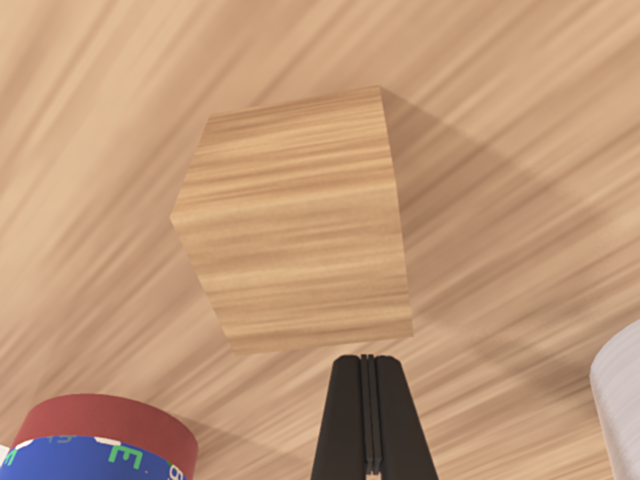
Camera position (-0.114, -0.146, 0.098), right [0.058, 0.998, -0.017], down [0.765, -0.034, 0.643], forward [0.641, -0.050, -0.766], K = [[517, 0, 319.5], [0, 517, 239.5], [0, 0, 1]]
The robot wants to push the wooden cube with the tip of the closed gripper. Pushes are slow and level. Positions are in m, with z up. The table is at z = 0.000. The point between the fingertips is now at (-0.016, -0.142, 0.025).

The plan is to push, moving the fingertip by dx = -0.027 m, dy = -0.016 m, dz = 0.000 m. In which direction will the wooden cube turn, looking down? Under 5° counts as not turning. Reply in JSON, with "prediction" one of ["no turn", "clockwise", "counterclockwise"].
{"prediction": "clockwise"}

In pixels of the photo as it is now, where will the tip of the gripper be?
(283, 278)

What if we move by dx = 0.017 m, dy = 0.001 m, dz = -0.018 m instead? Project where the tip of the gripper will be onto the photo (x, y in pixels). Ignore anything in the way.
(365, 345)
